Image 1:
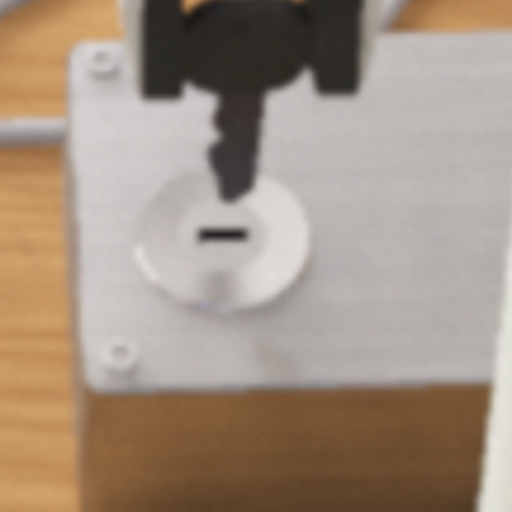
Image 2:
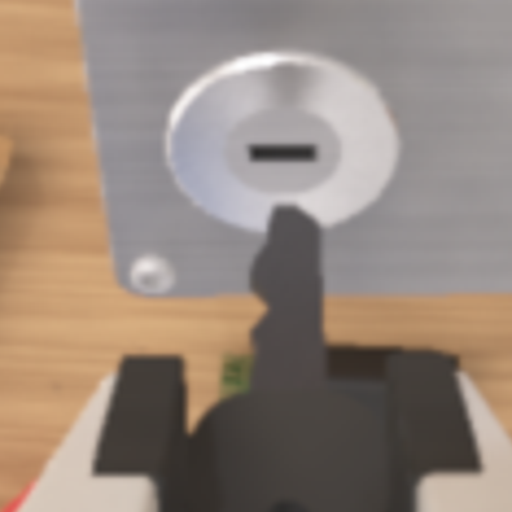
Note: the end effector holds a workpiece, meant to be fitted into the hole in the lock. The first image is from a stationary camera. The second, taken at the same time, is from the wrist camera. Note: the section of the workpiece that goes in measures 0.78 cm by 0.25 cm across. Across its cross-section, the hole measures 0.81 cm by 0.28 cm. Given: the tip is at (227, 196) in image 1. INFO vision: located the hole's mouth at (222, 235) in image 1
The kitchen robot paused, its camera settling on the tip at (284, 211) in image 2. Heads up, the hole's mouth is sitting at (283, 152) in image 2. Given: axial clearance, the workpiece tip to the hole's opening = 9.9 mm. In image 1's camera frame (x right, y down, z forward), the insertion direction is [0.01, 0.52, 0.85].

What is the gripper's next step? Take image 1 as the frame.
It's lined up and straight, so guide it straight in.
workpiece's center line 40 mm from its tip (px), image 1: (246, 22)
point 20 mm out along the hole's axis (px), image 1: (231, 155)
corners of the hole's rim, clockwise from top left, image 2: (248, 143), (318, 143), (317, 160), (248, 161)
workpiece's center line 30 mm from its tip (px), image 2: (286, 432)
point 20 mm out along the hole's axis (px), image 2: (283, 278)
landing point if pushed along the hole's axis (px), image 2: (283, 152)
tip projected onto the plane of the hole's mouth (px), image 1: (223, 235)
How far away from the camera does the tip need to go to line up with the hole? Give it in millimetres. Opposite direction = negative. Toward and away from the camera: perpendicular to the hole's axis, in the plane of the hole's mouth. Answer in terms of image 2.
0.0
